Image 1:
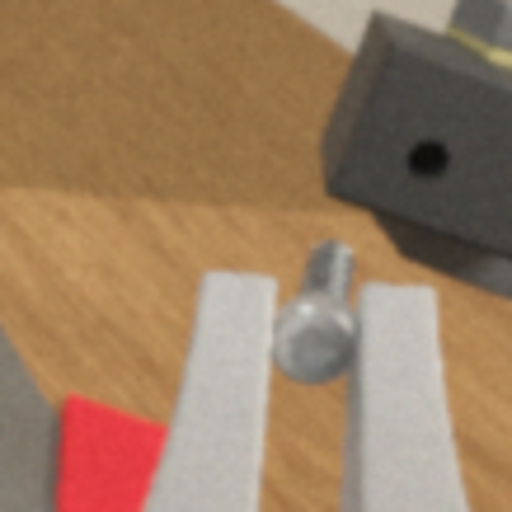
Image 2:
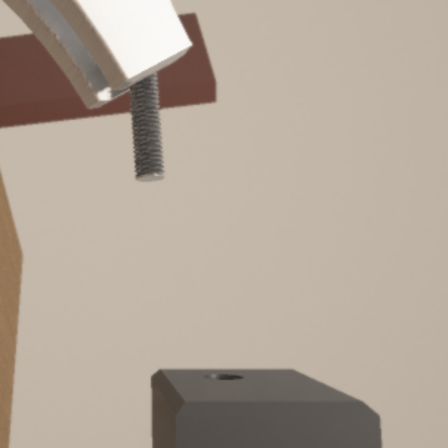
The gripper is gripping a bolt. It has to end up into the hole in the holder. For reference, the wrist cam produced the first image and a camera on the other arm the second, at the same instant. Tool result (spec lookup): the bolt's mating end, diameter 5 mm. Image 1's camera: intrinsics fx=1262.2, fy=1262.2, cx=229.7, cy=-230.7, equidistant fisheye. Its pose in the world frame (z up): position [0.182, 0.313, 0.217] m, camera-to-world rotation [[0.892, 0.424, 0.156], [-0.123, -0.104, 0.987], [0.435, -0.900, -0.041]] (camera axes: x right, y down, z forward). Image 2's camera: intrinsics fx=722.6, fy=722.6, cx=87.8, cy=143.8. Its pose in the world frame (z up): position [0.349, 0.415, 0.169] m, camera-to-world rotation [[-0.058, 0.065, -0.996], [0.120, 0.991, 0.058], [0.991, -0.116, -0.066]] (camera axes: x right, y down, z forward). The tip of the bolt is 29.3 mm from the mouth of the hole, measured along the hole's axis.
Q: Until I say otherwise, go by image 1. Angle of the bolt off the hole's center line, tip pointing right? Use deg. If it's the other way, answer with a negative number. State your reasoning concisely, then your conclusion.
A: Tip at [331, 261]
20 mm back along its center line: [317, 328]
If it were straight, that would be at [336, 324]
The difference has a component of 19.6 px left
At about 11.22 px/mm, that's 19.6 / 11.22 = 1.7 mm
Its back end leans asin(1.7 / 20) = 5° that way, so its tip points right
Answer: 5
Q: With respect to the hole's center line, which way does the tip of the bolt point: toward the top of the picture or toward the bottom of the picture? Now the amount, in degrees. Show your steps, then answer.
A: Tip at [331, 261]
20 mm back along its center line: [317, 328]
If it were straight, that would be at [336, 324]
The difference has a component of 3.8 px toward the bottom of the picture
At about 10.23 px/mm, that's 3.8 / 10.23 = 0.4 mm
Its back end leans asin(0.4 / 20) = 1° that way, so its tip points toward the top of the picture
Answer: up, 1 degree
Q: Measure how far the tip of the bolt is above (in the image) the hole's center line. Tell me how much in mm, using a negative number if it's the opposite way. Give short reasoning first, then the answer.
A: Tip at [331, 261], hole at [428, 160]
Gap along the axis ≈ 29.3 mm
Pushed straight in, it lands at [325, 195]
Its miss has a component of 33.4 px toward the bottom of the picture
Scale that way ≈ 7.56 px/mm
Offset = 33.4 / 7.56 = 4.4 mm
Answer: -4.4
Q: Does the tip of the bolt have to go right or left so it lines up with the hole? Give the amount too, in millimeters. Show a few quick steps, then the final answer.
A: Tip at [331, 261], hole at [428, 160]
Gap along the axis ≈ 29.3 mm
Pushed straight in, it lands at [325, 195]
Its miss has a component of 102.8 px left
Scale that way ≈ 7.86 px/mm
Offset = 102.8 / 7.86 = 13.1 mm
Answer: right, 13.1 mm
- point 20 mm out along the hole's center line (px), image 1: [446, 198]
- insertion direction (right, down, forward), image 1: [0.05, 0.09, 0.99]
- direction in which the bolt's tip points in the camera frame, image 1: [0.14, 0.08, 0.99]
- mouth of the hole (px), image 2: [223, 376]
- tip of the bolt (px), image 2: [150, 178]
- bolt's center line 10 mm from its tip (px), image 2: [145, 119]
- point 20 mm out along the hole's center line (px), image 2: [218, 232]
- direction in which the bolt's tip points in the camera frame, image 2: [0.05, 0.97, -0.25]
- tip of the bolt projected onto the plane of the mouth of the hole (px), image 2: [153, 367]
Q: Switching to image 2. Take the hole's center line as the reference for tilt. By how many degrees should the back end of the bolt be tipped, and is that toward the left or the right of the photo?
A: 3°, toward the right.
